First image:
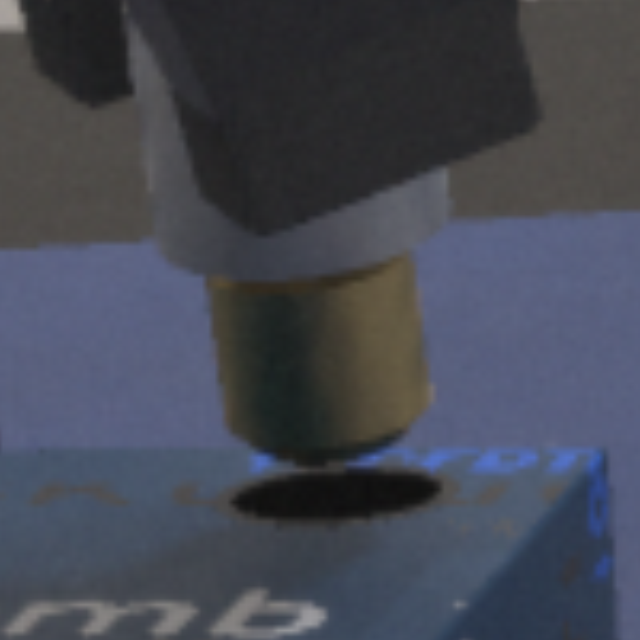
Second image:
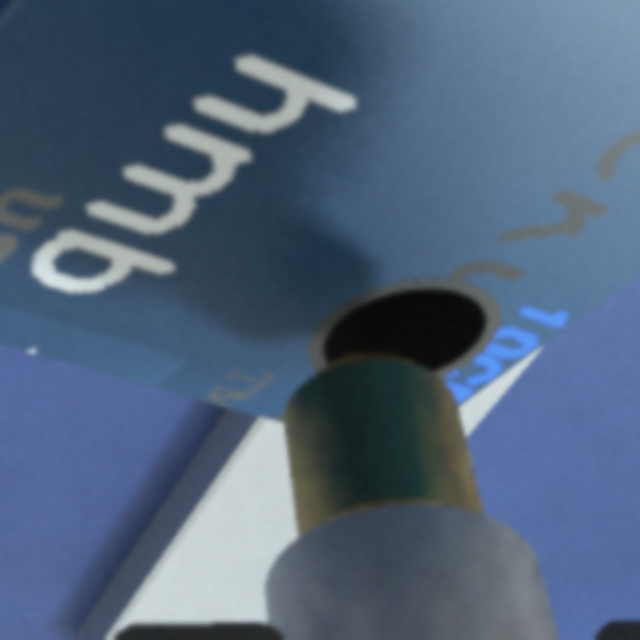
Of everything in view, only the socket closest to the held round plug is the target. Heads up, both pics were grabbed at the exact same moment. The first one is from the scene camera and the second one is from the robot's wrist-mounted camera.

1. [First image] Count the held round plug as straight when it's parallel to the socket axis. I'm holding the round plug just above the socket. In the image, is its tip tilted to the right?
Yes
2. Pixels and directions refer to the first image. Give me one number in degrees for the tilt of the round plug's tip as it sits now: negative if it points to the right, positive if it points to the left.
-4°
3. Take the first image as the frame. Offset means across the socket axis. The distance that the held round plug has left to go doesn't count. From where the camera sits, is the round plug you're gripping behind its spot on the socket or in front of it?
In front
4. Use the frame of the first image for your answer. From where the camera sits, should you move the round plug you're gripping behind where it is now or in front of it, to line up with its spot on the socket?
Behind
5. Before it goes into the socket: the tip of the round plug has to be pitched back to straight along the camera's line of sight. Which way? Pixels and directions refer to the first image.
Toward the lens
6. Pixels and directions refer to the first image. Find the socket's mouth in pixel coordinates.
(336, 495)
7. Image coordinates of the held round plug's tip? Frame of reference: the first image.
(332, 437)
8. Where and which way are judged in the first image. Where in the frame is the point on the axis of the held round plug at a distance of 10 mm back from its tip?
(311, 286)
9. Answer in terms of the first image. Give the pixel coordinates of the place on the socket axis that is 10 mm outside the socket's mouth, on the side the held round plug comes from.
(325, 339)
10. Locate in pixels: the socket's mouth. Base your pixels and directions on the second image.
(404, 336)
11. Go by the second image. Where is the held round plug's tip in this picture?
(366, 391)
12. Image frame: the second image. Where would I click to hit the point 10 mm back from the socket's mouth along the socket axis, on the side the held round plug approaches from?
(444, 465)
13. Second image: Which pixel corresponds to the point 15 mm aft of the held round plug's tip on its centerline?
(404, 601)
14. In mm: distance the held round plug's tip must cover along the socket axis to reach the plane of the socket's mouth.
4.9 mm
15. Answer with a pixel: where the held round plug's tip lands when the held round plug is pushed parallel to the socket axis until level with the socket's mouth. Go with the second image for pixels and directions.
(349, 330)
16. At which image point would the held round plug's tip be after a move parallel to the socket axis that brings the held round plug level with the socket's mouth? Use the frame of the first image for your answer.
(337, 515)
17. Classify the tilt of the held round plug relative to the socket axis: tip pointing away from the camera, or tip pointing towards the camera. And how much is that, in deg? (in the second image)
away, 8°
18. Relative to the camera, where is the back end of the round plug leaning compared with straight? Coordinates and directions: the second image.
Toward the camera
